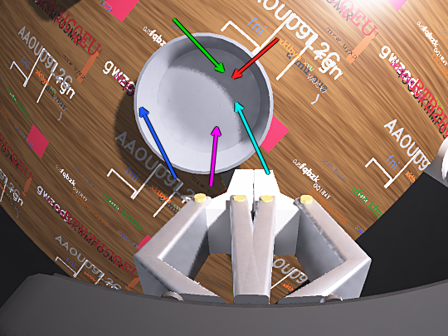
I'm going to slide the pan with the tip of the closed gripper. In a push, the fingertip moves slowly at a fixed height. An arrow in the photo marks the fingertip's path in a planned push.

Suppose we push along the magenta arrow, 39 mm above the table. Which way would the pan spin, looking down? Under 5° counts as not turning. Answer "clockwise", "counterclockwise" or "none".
counterclockwise
